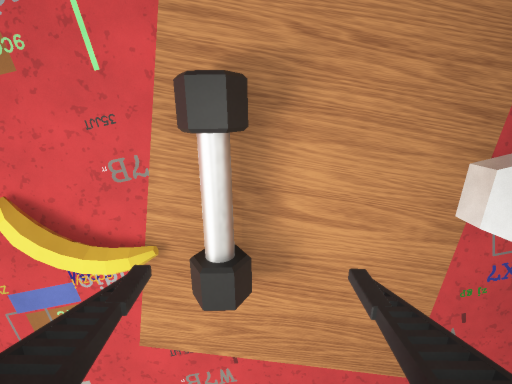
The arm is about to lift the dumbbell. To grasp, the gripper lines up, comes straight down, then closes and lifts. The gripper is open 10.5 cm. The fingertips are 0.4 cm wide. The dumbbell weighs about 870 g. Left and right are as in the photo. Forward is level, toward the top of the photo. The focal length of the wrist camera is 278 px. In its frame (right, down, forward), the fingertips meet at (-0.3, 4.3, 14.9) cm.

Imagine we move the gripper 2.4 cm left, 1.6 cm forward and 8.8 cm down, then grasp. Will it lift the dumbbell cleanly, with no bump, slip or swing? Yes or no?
Yes
